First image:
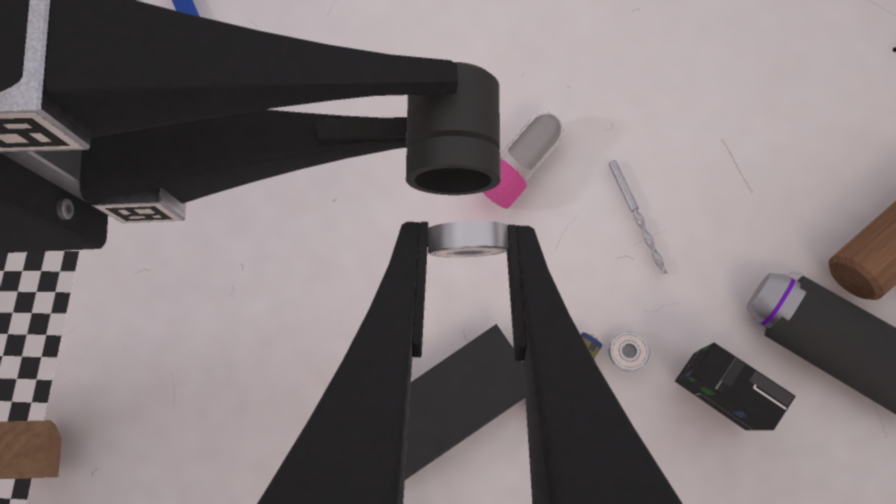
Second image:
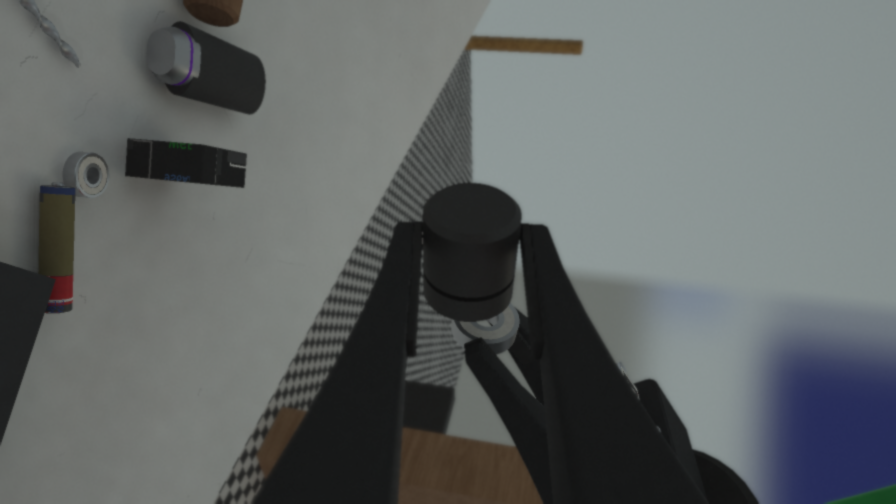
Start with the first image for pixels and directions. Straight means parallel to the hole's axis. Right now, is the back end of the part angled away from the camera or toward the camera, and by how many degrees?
Away from the camera, 5.1 degrees
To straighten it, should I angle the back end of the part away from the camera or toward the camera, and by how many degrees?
Toward the camera, 5.1 degrees
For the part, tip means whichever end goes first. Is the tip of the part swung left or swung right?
It's swung left.
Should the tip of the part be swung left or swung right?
It should be swung right.
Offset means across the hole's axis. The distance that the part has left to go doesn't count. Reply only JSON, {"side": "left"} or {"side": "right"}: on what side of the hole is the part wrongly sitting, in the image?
{"side": "right"}
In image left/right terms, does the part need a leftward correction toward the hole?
Yes
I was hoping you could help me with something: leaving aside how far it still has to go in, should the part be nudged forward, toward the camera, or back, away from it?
back
